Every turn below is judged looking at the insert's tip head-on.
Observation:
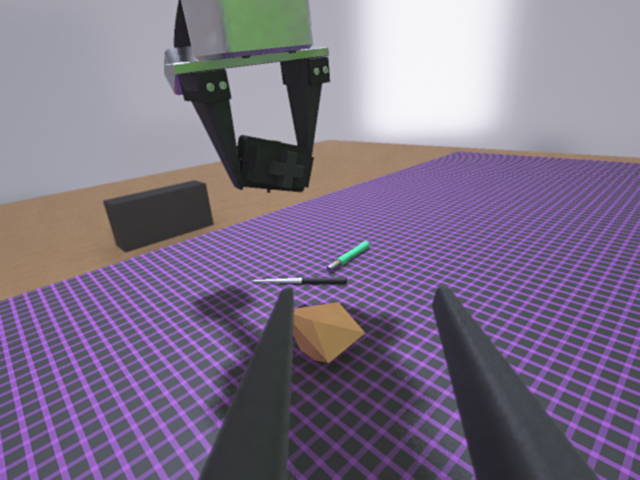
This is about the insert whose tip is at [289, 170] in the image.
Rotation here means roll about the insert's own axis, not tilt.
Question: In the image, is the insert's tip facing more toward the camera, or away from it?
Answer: Toward
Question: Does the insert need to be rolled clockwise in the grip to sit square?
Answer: No
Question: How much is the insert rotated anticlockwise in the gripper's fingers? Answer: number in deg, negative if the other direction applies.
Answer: -21
